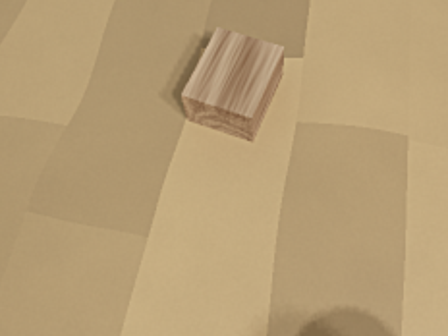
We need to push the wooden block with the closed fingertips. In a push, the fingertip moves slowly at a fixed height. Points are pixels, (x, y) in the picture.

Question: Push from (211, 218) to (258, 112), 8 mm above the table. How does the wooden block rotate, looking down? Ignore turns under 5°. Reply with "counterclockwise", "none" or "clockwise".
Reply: counterclockwise
